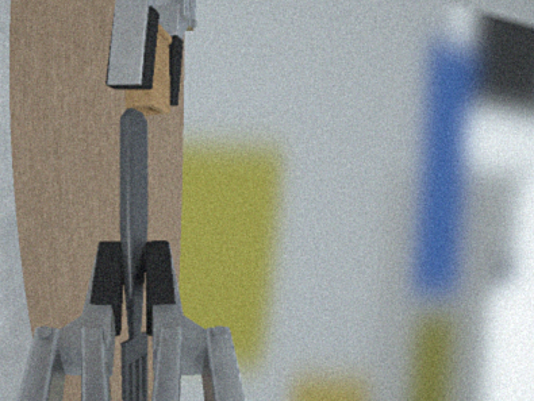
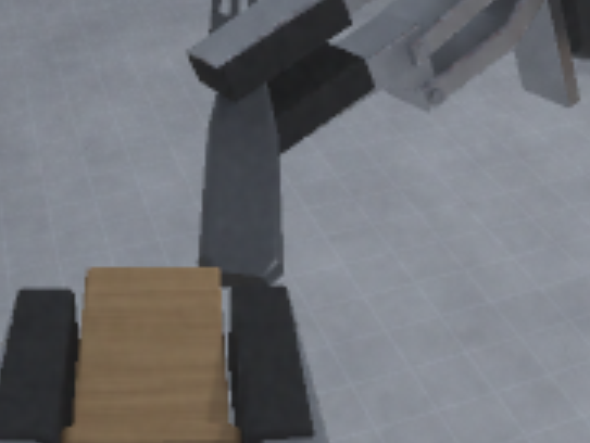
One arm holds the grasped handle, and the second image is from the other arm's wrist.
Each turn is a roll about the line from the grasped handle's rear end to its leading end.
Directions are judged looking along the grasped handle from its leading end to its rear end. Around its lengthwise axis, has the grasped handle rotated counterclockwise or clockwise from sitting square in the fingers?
Clockwise
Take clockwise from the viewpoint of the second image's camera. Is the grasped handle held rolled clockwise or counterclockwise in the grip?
Clockwise
